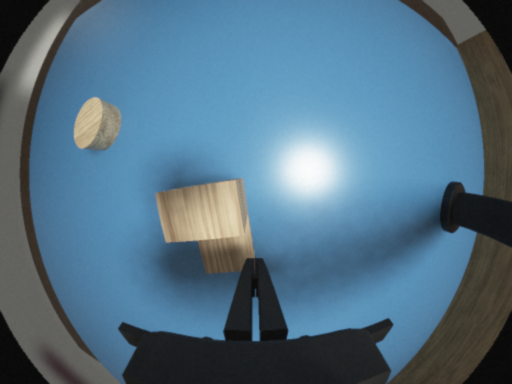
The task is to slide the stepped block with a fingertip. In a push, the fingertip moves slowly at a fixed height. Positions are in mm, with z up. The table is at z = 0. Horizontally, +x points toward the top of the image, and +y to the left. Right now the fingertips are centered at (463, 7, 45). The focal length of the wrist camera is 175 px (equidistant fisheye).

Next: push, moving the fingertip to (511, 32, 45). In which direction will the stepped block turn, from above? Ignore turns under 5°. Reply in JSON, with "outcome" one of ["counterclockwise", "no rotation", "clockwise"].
{"outcome": "counterclockwise"}
